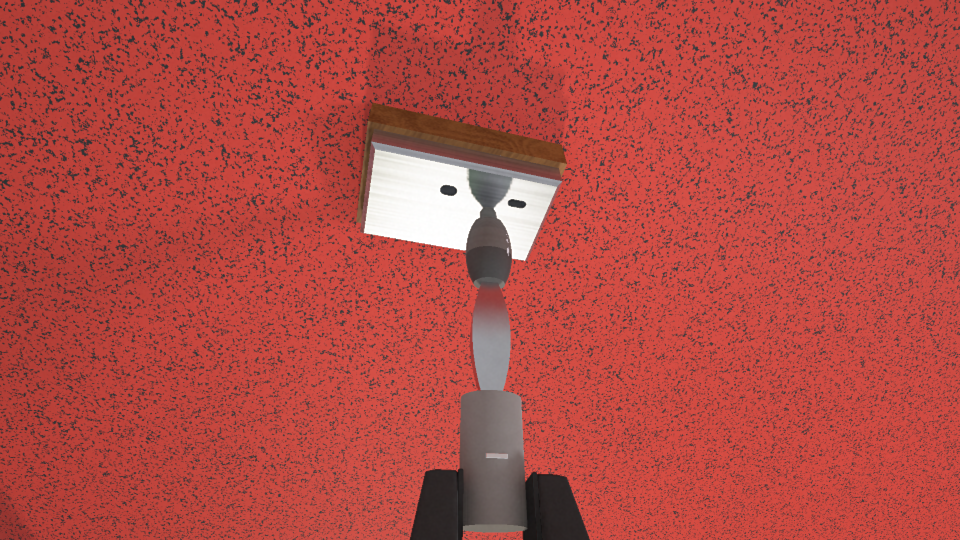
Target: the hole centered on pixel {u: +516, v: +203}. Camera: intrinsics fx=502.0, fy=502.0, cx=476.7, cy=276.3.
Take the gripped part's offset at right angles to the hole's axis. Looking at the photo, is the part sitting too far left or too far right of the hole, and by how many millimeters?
Too far left, 9.0 mm

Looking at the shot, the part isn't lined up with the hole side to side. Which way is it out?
Left

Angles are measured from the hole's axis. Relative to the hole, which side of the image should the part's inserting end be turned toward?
Left

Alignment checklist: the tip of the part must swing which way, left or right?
left

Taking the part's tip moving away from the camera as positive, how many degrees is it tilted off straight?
-11°

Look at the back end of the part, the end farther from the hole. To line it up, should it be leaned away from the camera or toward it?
Toward it
